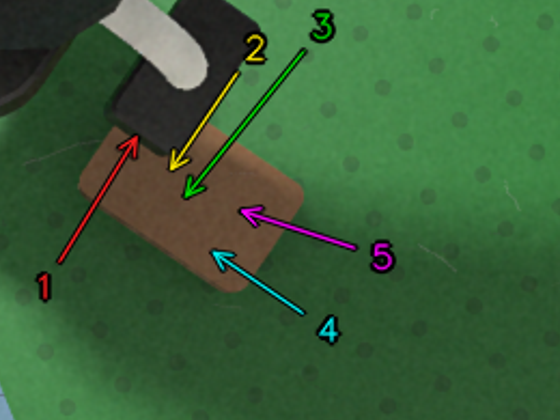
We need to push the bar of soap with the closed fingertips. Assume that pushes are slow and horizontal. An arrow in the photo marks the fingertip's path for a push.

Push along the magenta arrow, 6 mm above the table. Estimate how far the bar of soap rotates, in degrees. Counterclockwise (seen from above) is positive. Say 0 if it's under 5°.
0
